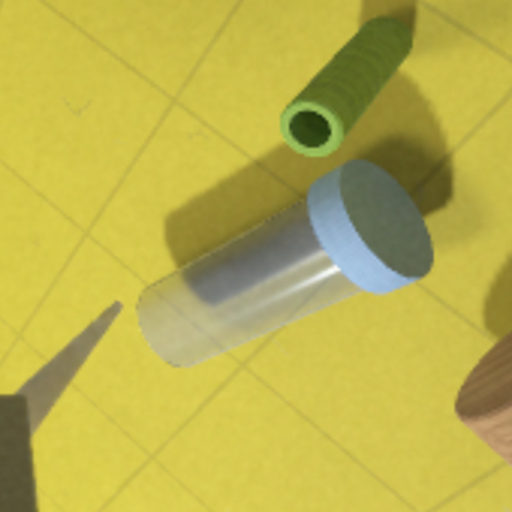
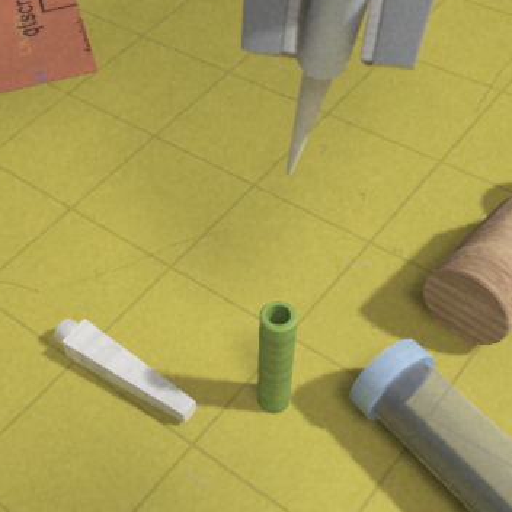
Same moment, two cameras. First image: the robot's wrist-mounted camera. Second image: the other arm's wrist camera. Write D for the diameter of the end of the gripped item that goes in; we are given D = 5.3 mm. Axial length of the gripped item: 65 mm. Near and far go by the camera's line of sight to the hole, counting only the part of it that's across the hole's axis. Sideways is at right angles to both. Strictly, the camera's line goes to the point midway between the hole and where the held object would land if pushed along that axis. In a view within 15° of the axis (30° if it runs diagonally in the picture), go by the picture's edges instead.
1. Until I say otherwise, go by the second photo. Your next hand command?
Tilt the gripped item's rear end 9° left and 5° farther from the camera, pivoting on its tip. Move the gripped item 4.0 mm farther from the camera. Then guide it straight in.
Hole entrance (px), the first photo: (309, 129)
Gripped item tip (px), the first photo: (119, 304)
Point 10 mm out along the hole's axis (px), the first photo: (285, 158)
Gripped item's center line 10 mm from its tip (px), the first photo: (63, 366)
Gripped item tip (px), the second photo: (288, 172)
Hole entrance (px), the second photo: (278, 315)
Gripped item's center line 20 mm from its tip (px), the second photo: (313, 89)
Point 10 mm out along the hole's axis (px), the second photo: (280, 288)
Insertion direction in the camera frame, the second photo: [0.10, 0.58, 0.81]
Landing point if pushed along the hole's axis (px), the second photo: (279, 328)
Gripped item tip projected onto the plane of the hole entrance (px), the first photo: (281, 126)
